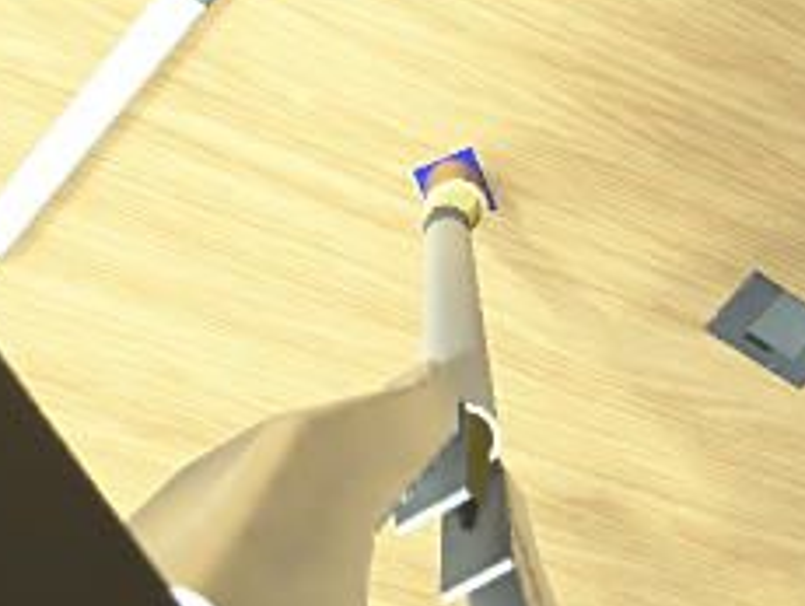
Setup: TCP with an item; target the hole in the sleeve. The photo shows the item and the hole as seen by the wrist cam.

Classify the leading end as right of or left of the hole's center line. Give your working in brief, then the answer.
Leading end at (446, 226), hole at (456, 212)
Gap along the axis ≈ 15.5 mm
Pushed straight in, it lands at (445, 212)
Its miss has a component of 10.9 px left
Scale that way ≈ 3.41 px/mm
Offset = 10.9 / 3.41 = 3.2 mm
Final answer: left

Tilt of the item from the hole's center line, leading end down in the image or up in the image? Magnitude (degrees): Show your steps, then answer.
Leading end at (446, 226)
50 mm back along its center line: (451, 290)
If it were straight, that would be at (450, 281)
The difference has a component of 9.4 px down in the image
At about 4.14 px/mm, that's 9.4 / 4.14 = 2.3 mm
Its rear end leans asin(2.3 / 50) = 3° that way, so its leading end points up in the image
Final answer: up, 3 degrees

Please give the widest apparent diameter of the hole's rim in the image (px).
49 px

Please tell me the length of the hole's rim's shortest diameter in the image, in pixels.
48 px

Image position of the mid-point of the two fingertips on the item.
(454, 447)

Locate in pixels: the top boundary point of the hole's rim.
(456, 188)

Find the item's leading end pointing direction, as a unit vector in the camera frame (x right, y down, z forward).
[-0.03, -0.35, 0.94]

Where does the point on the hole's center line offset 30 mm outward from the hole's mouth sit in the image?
(459, 239)

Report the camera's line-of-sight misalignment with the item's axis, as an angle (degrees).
17 degrees

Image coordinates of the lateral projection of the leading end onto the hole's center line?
(458, 225)
